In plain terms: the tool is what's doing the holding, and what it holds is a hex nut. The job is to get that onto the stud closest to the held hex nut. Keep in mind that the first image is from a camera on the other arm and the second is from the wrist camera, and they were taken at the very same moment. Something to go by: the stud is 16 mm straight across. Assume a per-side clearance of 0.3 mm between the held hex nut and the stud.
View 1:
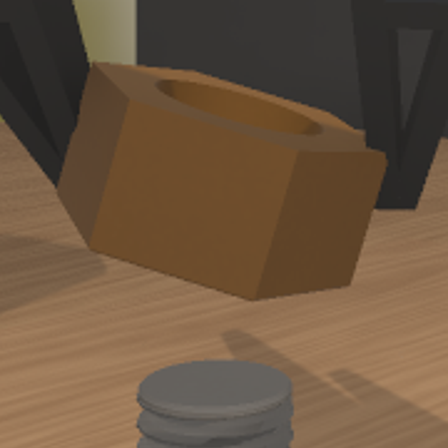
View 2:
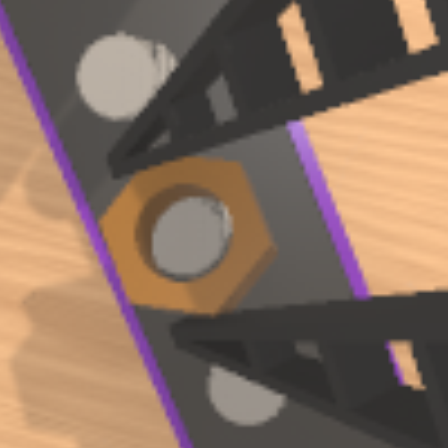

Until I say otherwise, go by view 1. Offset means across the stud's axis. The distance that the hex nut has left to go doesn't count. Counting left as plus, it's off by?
1.5 mm
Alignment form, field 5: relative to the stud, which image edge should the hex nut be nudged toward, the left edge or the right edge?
Right edge
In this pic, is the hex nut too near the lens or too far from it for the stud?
Too near
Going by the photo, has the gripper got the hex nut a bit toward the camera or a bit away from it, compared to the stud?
A bit toward the camera, 3.8 mm.
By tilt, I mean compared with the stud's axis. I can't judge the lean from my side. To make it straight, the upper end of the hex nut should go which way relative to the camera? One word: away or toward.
away
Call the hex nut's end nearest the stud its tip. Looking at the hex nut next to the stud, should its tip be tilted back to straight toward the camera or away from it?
Its tip should be tilted back toward the camera.
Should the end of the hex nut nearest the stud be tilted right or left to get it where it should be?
right
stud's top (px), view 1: (215, 381)
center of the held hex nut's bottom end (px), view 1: (201, 241)
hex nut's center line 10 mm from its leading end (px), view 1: (229, 142)
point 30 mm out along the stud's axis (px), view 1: (217, 81)
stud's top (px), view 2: (183, 236)
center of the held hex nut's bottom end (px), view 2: (196, 243)
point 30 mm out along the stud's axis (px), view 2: (164, 261)
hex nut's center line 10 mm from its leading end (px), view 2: (186, 235)
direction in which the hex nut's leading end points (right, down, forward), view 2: [0.26, 0.02, 0.96]
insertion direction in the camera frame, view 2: [0.19, -0.24, 0.95]
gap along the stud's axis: 14.9 mm
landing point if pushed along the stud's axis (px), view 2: (204, 232)
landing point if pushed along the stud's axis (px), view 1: (200, 395)
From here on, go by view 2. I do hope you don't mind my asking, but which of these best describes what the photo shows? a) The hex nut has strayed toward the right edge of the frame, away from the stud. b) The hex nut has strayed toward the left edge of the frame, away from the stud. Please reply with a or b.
a
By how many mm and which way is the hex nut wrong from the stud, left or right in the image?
4.0 mm right
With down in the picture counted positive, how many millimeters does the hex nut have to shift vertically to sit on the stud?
1.0 mm
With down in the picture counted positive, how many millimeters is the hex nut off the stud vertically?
-1.0 mm
